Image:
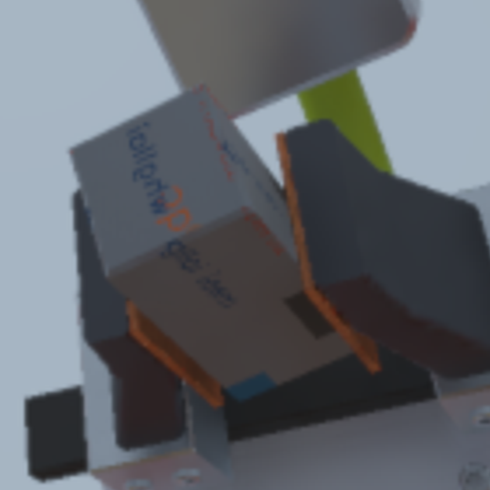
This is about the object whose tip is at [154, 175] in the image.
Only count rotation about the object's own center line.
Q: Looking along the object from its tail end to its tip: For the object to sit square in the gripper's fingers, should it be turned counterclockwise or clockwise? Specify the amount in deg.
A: Counterclockwise, 11°

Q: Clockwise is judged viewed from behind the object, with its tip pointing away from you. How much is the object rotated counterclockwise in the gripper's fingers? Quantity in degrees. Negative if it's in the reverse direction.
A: -11

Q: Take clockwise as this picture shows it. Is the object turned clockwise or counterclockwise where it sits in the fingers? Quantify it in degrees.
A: Counterclockwise, 11°

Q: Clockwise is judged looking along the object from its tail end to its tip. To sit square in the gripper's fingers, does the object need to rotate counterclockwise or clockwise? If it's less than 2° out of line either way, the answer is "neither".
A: Counterclockwise
